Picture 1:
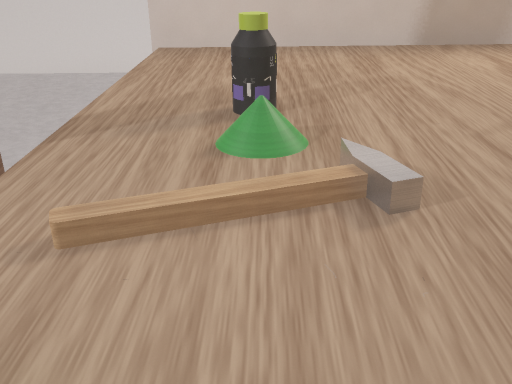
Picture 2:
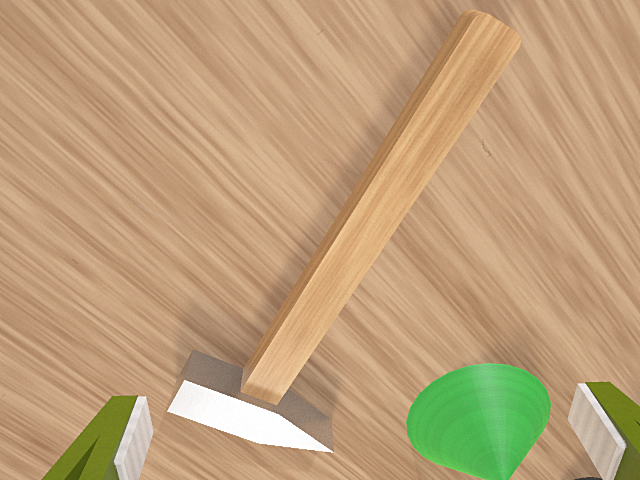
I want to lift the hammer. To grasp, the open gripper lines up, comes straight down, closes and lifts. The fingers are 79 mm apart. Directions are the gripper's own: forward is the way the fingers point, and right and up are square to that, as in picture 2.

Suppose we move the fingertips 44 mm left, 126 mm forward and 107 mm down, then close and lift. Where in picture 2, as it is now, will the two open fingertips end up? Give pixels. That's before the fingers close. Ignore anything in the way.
(158, 382) and (320, 377)

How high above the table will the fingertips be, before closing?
6 mm

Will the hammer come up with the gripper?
Yes
